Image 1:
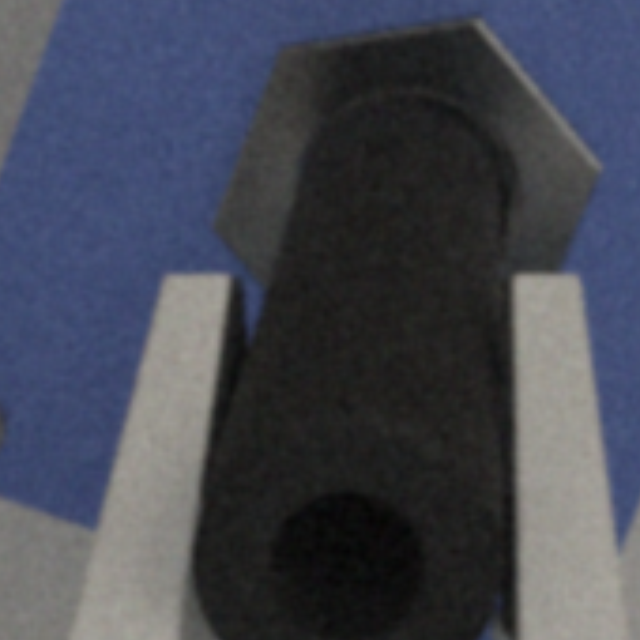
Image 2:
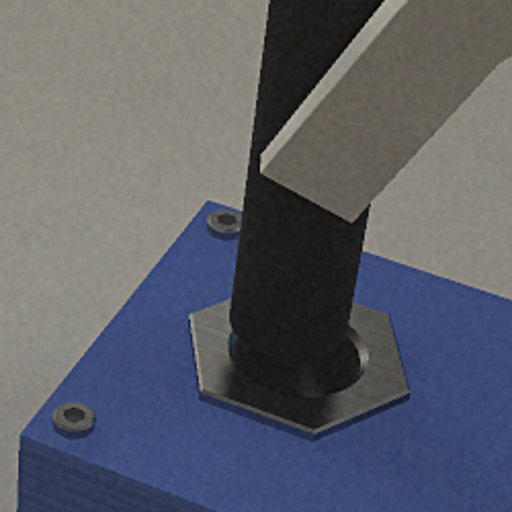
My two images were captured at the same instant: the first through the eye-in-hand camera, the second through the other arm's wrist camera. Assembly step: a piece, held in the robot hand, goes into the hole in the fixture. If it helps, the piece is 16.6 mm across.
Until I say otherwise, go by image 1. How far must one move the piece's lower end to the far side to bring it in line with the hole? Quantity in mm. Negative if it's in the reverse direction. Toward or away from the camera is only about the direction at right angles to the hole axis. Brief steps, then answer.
Image 1: leading end at (397, 201), hole at (406, 201)
Image 2: leading end at (288, 321), hole at (297, 350)
Let g be the gap along the axis, d the offset away from image 1's camera, and s the offset to the right in image 1
s ≈ -0.8 mm
In image 1 it looks 0.1 mm out along the axis: 0.34 g + 0.94 d + 0.01 s = 0.1
In image 2 it looks 3.9 mm out along the axis: 0.77 g - 0.03 d + 0.64 s = 3.9
Solving: g = 5.7 mm, d = -1.9 mm
Answer: 1.9

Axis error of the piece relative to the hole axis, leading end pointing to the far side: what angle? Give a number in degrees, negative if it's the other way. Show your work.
Leading end at (397, 201)
50 mm back along its center line: (355, 508)
If it were straight, that would be at (355, 508)
The difference has a component of 0.0 px to the far side
At about 16.93 px/mm, that's 0.0 / 16.93 = 0.0 mm
Its back end leans asin(0.0 / 50) = 0° that way
Answer: 0
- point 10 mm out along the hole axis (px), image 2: (306, 295)
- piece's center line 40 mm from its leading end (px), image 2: (326, 77)
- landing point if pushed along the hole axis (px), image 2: (283, 351)
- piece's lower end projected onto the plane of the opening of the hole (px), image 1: (400, 178)

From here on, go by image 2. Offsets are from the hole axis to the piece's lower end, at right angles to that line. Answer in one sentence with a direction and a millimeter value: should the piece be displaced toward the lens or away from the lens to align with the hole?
It should be displaced 0.7 mm away from the lens.

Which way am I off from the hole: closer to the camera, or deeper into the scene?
Closer to the camera.
